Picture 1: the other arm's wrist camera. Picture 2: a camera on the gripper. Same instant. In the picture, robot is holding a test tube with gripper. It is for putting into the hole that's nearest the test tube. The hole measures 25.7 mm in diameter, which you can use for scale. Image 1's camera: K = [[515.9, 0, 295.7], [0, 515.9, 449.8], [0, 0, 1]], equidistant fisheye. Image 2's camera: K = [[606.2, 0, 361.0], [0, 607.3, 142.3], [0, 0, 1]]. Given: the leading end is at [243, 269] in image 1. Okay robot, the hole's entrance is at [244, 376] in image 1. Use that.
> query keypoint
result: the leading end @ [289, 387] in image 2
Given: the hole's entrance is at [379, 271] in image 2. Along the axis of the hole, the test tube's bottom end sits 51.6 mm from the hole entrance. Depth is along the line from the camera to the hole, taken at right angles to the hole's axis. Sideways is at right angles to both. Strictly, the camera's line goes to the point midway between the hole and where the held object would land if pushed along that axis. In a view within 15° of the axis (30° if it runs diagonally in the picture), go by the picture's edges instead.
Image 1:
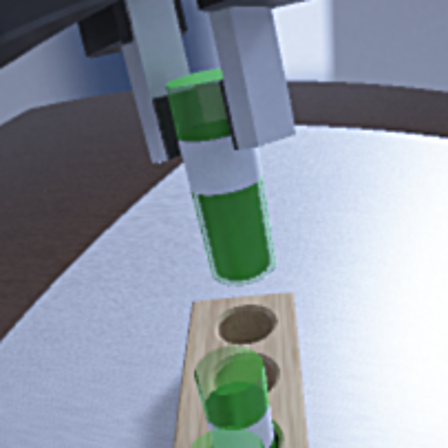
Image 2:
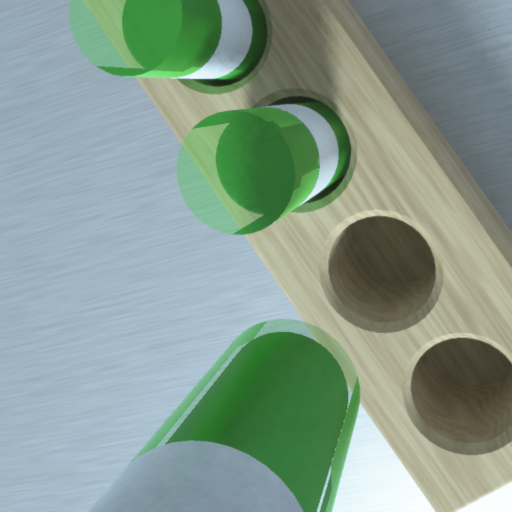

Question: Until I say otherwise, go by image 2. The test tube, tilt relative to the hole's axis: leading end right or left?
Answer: left
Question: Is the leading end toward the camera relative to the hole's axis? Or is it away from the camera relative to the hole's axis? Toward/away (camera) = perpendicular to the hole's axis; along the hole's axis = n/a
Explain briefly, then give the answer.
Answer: Image 2: leading end at [289, 387], hole at [379, 271]
Image 1: leading end at [243, 269], hole at [244, 376]
Let g be the gap along the axis, d the offset away from image 2's camera, and s the offset to the right in image 2
s ≈ -4.0 mm
In image 2 it looks 21.5 mm out along the axis: 0.33 g + 0.94 d + 0.04 s = 21.5
In image 1 it looks 35.7 mm out along the axis: 0.72 g + 0.22 d + 0.66 s = 35.7
Solving: g = 51.8 mm, d = 4.9 mm
=> away
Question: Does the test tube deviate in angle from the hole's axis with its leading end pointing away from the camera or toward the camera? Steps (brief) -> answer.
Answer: Leading end at [289, 387]
20 mm back along its center line: [247, 467]
If it were straight, that would be at [238, 469]
The difference has a component of 6.4 px toward the camera
At about 7.5 px/mm, that's 6.4 / 7.5 = 0.9 mm
Its back end leans asin(0.9 / 20) = 3° that way, so its leading end points away from the camera
=> away
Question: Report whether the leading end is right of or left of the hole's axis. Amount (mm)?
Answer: 4.0 mm left
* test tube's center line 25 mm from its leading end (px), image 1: [230, 203]
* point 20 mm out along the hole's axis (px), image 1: [238, 338]
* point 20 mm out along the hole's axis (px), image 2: [364, 301]
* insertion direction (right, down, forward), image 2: [0.18, -0.09, 0.98]
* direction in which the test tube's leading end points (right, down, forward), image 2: [0.13, -0.07, 0.99]
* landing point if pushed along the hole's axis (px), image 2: [355, 280]
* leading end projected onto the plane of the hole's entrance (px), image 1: [259, 377]
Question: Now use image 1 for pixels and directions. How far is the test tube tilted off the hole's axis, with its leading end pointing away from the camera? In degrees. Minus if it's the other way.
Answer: -1
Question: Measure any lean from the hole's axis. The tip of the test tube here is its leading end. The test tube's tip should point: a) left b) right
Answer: a
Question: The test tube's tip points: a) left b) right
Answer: b
